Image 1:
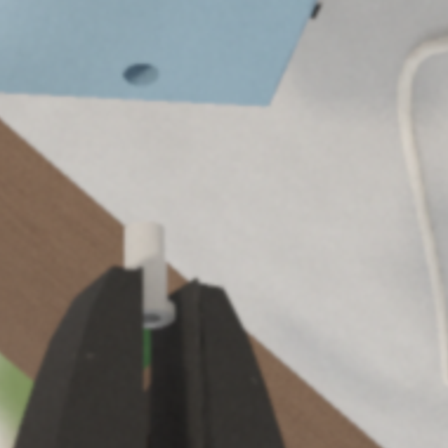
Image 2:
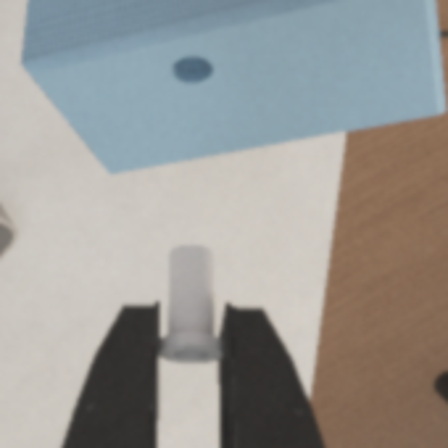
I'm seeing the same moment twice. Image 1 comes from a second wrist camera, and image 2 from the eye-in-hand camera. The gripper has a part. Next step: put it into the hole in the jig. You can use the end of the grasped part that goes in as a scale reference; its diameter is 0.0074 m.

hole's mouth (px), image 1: (141, 74)
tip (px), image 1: (144, 230)
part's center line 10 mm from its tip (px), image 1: (145, 280)
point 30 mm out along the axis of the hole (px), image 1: (141, 202)
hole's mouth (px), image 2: (192, 70)
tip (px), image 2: (191, 254)
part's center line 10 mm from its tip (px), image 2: (191, 311)
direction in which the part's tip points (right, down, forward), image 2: [0.04, -0.91, 0.41]
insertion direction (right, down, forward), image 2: [0.03, -0.91, 0.42]
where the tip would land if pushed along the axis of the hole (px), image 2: (191, 74)
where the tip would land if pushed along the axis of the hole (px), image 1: (144, 71)
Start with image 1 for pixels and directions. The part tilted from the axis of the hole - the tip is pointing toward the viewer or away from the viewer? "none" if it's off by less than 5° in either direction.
none
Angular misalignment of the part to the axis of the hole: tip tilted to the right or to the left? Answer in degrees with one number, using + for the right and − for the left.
-1
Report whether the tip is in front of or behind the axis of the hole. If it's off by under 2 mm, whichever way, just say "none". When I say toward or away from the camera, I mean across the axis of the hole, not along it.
none
